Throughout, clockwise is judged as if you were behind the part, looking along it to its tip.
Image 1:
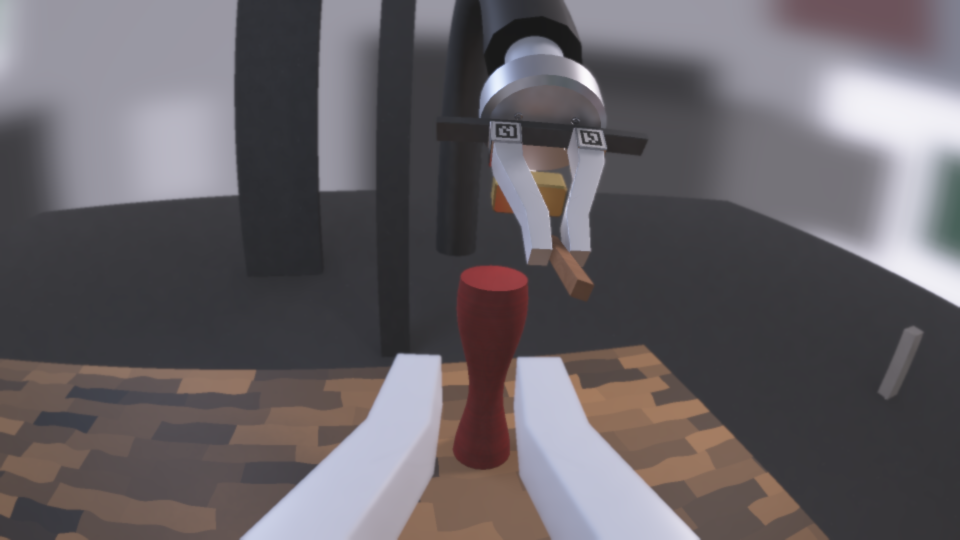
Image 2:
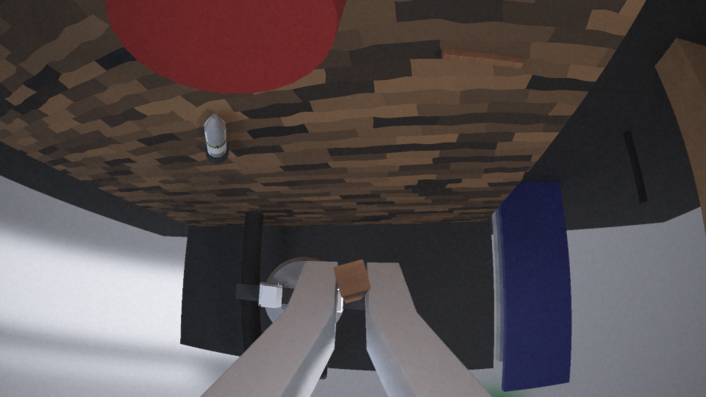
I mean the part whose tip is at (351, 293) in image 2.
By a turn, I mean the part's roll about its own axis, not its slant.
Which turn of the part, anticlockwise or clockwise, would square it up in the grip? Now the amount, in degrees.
17° clockwise
